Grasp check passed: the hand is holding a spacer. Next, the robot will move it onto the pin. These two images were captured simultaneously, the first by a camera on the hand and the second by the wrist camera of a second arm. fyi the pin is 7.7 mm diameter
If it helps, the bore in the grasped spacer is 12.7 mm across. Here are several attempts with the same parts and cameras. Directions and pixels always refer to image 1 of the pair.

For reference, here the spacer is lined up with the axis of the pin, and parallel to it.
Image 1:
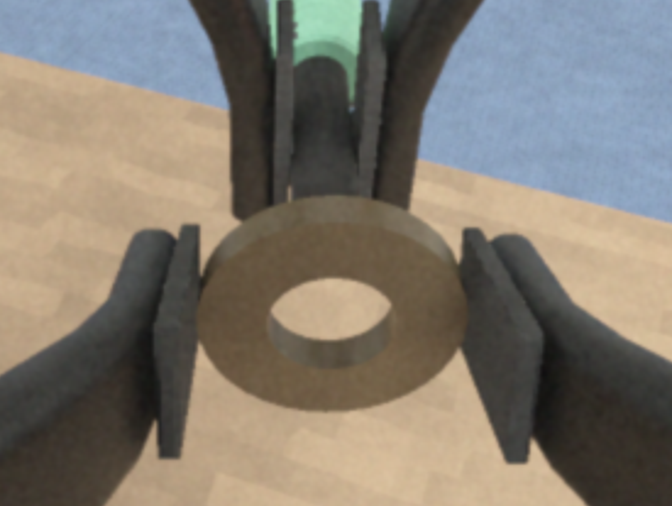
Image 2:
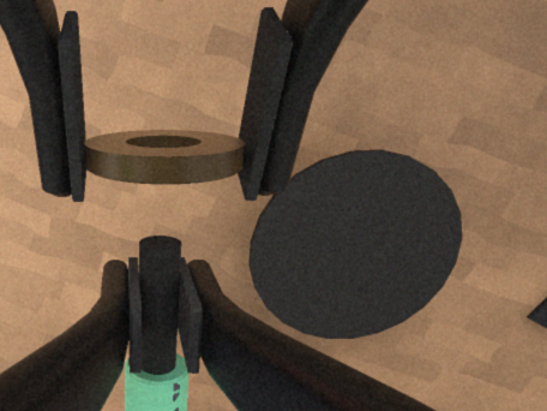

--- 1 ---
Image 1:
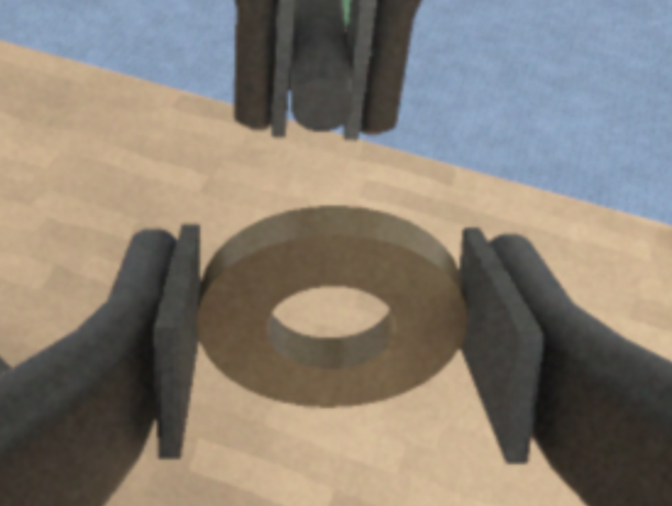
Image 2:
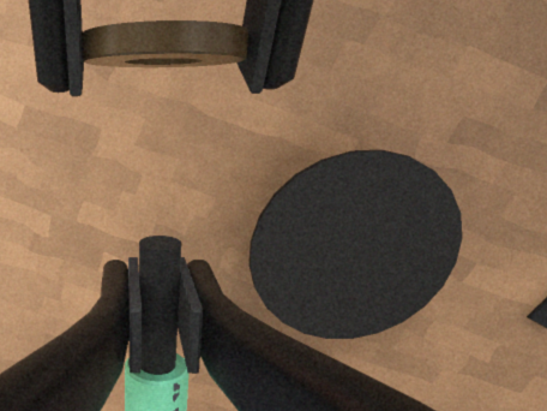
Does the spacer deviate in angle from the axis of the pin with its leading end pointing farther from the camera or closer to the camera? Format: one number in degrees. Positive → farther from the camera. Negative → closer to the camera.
-6

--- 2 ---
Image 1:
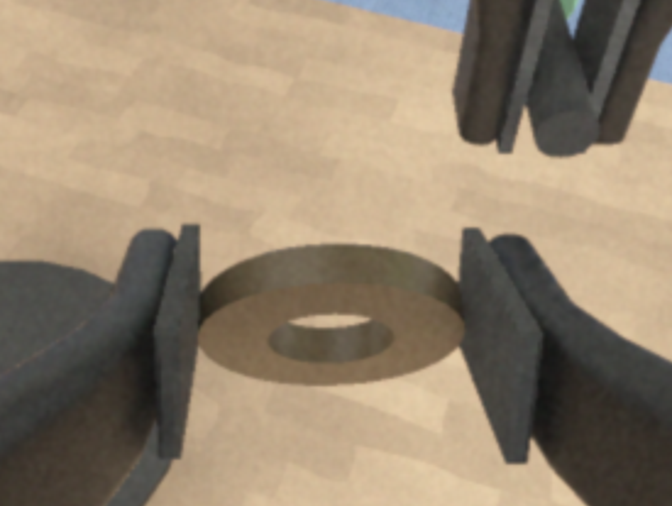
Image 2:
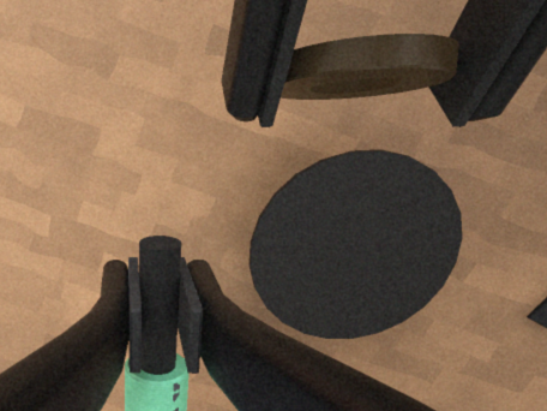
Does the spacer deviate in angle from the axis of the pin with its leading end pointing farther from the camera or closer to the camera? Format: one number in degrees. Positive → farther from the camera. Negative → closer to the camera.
-13

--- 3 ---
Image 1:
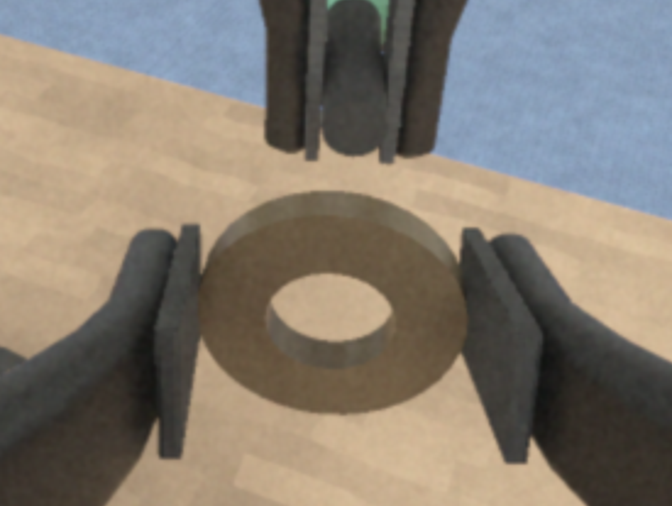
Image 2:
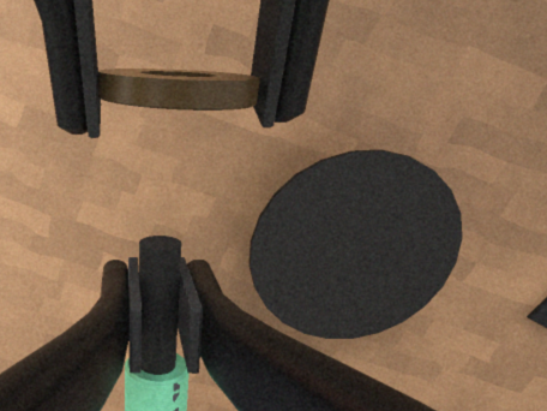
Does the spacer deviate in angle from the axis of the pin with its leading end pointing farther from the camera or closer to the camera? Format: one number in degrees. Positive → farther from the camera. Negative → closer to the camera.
1

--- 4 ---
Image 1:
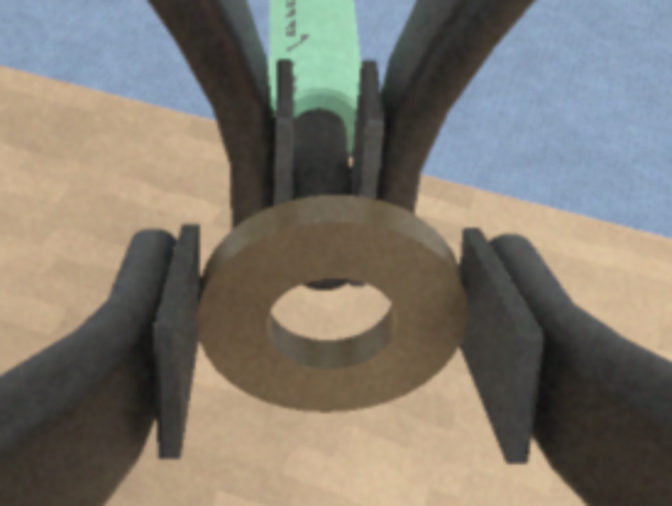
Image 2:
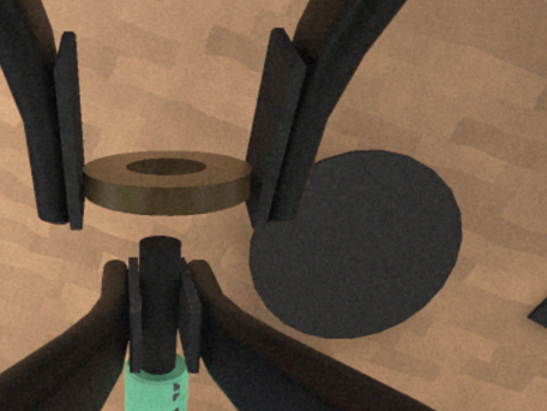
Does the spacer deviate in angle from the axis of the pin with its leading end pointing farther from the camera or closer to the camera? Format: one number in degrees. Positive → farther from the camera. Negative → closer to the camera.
0
